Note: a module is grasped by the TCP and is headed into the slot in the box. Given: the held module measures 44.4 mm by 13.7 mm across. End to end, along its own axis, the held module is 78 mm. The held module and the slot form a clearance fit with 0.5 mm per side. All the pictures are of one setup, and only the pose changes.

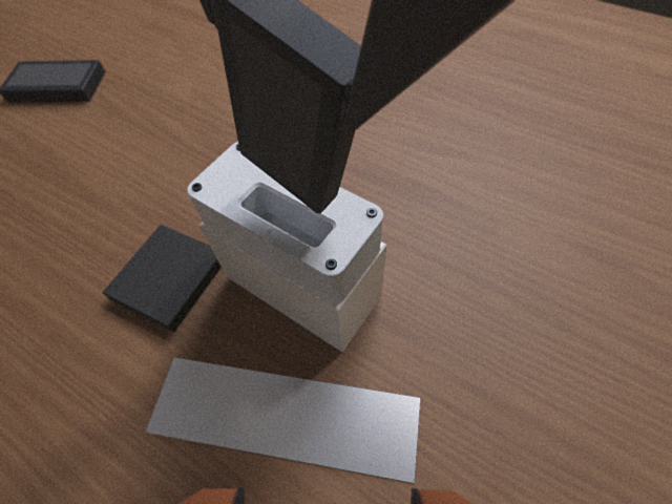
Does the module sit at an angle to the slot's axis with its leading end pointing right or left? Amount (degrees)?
left, 6 degrees
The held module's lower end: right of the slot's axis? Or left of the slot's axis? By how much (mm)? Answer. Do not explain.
right, 5.3 mm
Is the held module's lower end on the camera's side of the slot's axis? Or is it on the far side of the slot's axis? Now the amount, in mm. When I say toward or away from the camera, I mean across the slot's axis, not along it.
far side, 4.8 mm
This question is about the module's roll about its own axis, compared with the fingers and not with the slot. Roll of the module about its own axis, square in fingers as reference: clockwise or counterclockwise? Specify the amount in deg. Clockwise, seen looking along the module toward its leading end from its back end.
counterclockwise, 3 degrees
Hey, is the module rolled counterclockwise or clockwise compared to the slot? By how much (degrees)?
clockwise, 3 degrees
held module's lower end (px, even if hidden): (288, 173)
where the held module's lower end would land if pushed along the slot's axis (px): (294, 203)

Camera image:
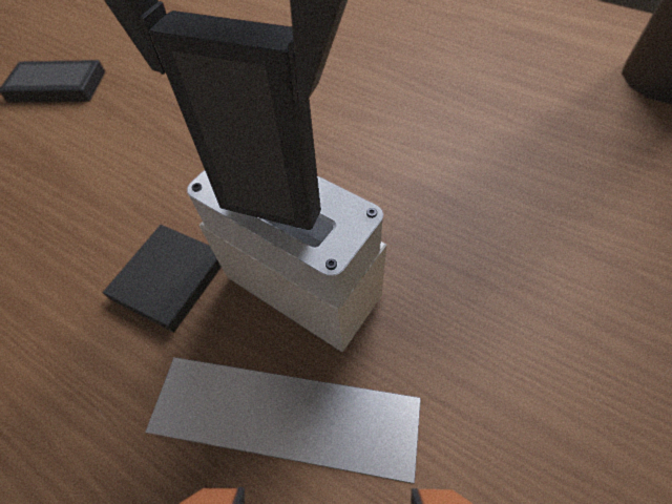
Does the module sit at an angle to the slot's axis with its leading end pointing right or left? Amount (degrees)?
left, 1 degree
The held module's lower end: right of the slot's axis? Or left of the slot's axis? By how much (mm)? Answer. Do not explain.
left, 6.1 mm
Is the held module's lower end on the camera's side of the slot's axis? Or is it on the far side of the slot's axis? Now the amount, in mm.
camera's side, 1.0 mm
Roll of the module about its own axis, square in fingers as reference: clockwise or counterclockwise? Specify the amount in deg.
0 degrees
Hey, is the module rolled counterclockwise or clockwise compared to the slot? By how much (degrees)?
counterclockwise, 16 degrees
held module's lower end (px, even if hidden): (269, 208)
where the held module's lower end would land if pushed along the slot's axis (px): (272, 218)

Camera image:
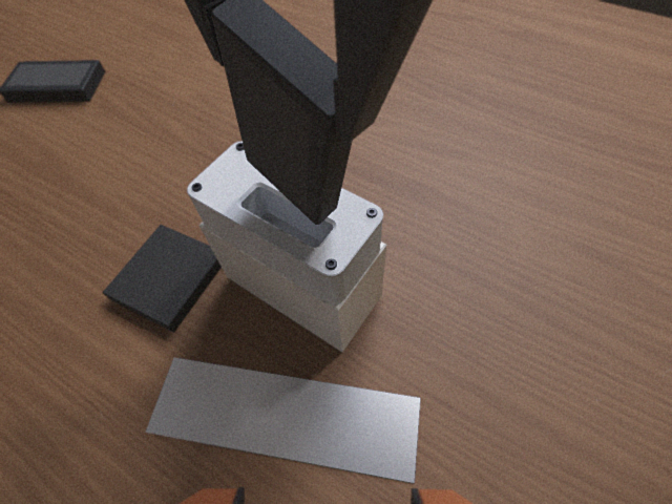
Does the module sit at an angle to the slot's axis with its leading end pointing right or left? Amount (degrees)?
left, 4 degrees
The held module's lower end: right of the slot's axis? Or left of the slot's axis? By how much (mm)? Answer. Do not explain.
right, 5.7 mm
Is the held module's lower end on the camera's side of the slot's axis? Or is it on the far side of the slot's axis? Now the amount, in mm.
far side, 4.3 mm
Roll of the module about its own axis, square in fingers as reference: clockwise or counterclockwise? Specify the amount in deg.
clockwise, 1 degree
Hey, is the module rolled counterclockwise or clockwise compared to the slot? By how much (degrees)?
clockwise, 9 degrees
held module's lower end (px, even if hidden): (291, 182)
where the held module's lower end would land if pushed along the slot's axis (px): (296, 203)
